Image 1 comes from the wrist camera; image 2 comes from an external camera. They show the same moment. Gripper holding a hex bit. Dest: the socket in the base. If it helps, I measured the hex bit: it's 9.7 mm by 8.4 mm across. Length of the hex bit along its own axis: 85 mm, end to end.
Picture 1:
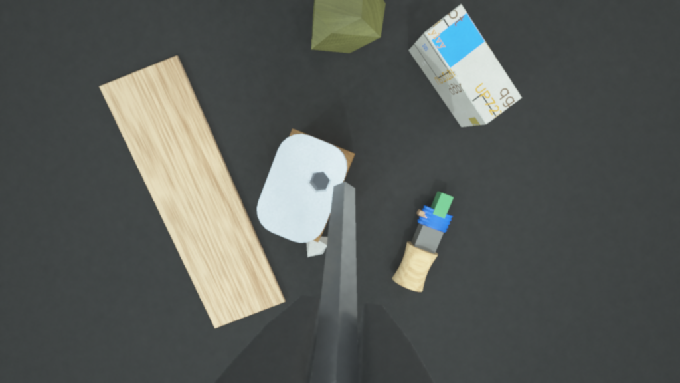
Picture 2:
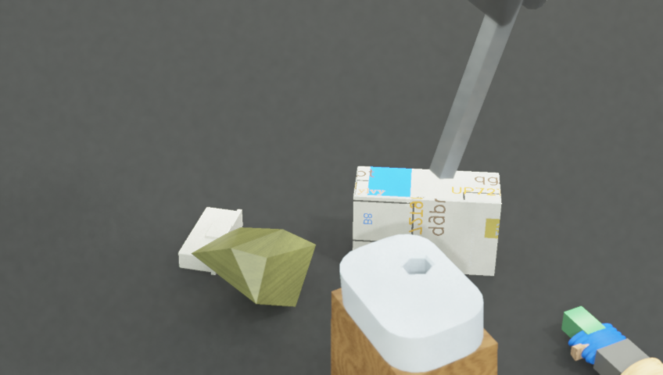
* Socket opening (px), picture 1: (319, 181)
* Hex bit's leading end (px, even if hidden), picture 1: (343, 191)
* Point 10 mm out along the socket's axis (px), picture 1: (317, 182)
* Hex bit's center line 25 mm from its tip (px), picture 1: (341, 224)
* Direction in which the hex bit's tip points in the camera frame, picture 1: [0.03, -0.44, 0.90]
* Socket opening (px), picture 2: (417, 264)
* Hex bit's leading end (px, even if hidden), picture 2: (442, 170)
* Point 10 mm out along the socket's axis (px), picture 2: (415, 240)
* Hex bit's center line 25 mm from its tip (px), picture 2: (463, 115)
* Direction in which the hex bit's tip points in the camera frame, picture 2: [-0.18, 0.68, 0.71]
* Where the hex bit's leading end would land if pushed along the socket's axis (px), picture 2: (444, 247)
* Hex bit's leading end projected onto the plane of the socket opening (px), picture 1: (346, 184)

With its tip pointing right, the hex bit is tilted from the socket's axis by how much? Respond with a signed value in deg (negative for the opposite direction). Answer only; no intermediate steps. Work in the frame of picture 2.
-16

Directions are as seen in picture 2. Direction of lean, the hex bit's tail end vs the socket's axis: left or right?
Right

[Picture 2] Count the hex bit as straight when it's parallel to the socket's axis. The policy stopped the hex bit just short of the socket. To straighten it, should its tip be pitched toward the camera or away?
Its tip should be pitched toward the camera.

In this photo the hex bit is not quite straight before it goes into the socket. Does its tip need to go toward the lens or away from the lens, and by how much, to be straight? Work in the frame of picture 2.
Toward the lens, 12°

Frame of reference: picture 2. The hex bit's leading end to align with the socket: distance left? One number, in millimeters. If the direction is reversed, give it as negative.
9.6

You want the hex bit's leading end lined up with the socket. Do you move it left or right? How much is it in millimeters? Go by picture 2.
9.6 mm left

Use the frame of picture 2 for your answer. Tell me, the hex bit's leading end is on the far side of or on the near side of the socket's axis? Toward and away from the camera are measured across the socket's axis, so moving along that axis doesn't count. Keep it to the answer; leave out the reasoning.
Far side

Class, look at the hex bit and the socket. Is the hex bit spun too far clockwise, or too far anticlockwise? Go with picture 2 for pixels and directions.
anticlockwise

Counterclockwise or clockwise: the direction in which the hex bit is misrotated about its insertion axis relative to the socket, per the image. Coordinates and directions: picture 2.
counterclockwise

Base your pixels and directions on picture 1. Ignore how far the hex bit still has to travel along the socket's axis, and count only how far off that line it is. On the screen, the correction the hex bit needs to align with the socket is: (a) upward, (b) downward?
(a) upward
